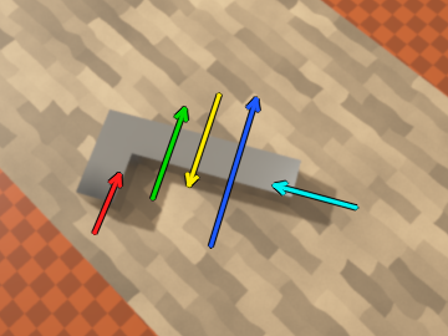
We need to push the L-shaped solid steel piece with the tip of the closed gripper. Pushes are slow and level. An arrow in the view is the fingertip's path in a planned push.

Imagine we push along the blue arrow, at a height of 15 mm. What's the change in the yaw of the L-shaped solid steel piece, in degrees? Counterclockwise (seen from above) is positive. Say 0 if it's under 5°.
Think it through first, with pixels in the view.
The push goes from (210, 245) to (256, 99).
In the view, it goes mostly up.
The center of mass is at (180, 161).
The push's line passes right of the center of mass.
Pushing up, right of the center of mass, turns it counterclockwise.
Answer: 47
